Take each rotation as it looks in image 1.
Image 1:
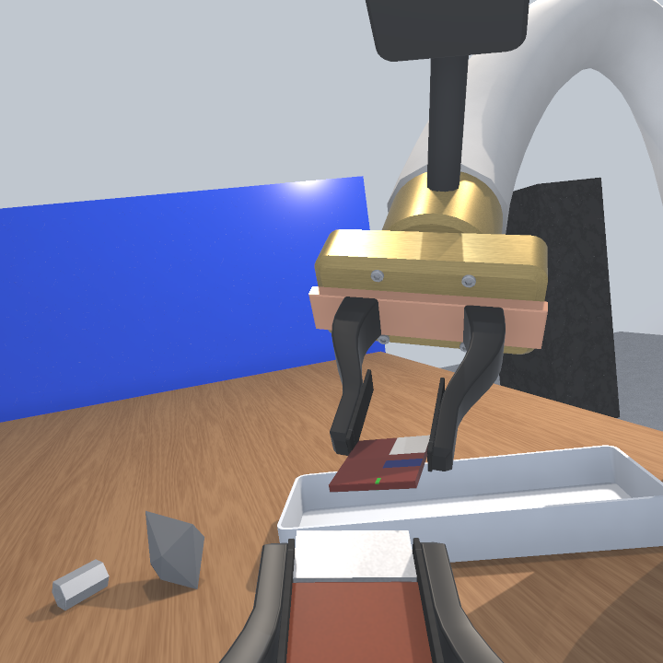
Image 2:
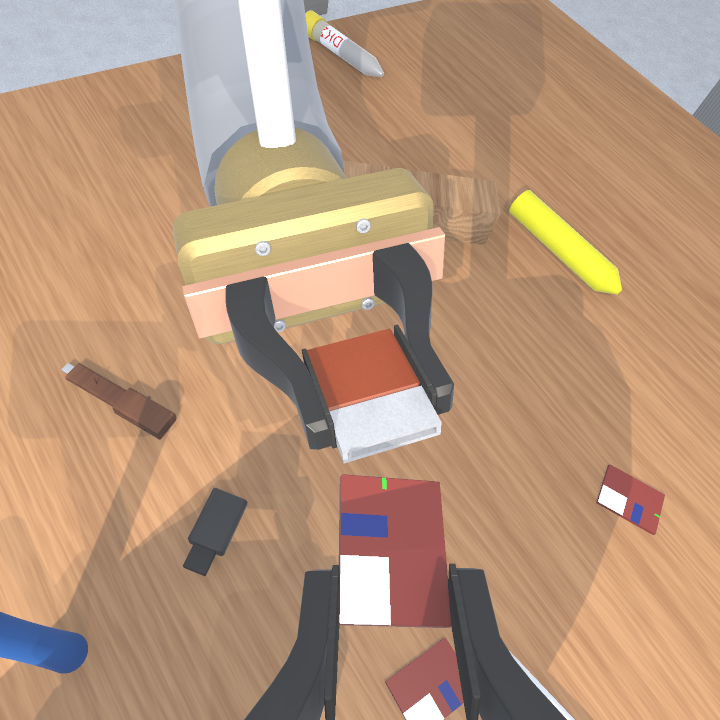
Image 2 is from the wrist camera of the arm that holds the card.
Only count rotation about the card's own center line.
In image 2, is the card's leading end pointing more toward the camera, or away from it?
Away

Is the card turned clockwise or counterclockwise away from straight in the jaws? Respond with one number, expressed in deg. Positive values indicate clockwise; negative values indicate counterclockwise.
-14

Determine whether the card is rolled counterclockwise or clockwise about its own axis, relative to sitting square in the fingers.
Counterclockwise

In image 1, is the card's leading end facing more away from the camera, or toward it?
Toward
